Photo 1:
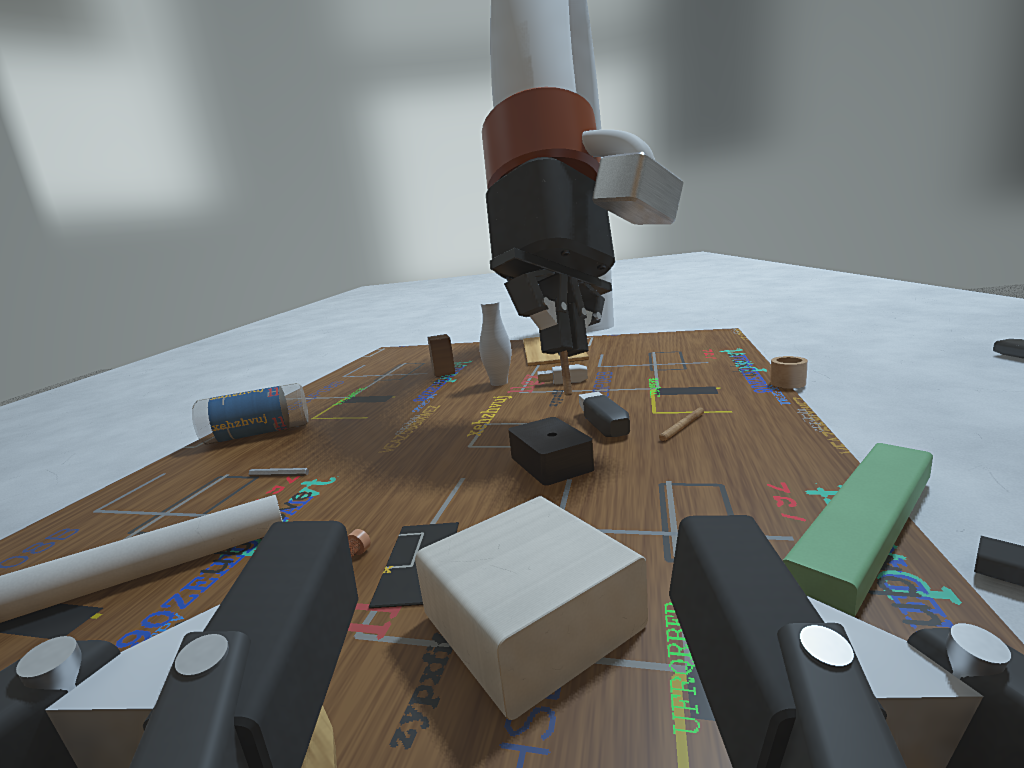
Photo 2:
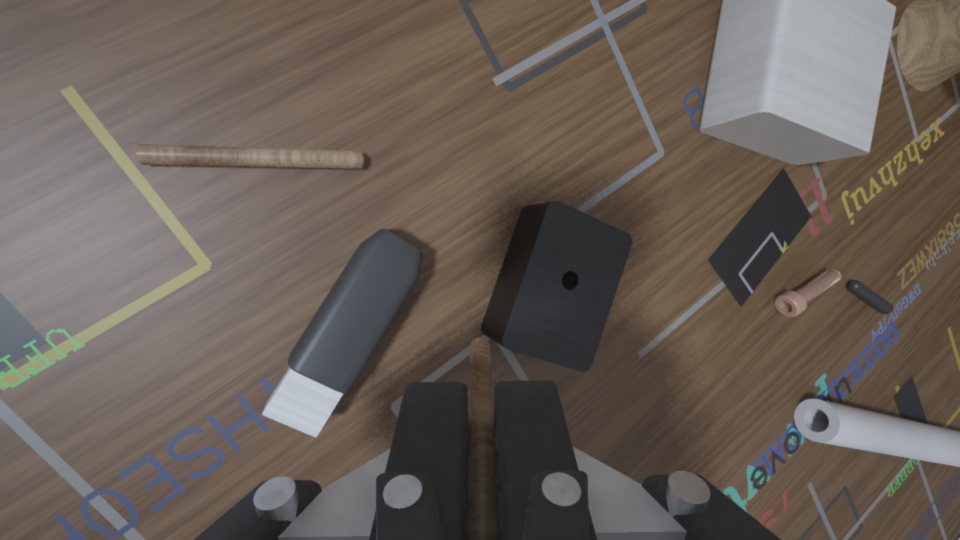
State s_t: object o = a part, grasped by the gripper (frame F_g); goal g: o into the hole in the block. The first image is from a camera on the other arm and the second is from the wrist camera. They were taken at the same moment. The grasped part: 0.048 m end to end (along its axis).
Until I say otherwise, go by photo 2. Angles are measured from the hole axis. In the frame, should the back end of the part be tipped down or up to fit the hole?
up
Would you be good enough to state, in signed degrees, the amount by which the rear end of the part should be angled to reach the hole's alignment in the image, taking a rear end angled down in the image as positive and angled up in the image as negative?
-25°
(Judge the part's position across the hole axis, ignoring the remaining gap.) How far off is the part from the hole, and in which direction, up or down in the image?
22.8 mm down
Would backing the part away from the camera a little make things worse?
No
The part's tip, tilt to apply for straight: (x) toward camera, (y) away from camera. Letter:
x
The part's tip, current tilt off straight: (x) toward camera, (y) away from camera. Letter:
y
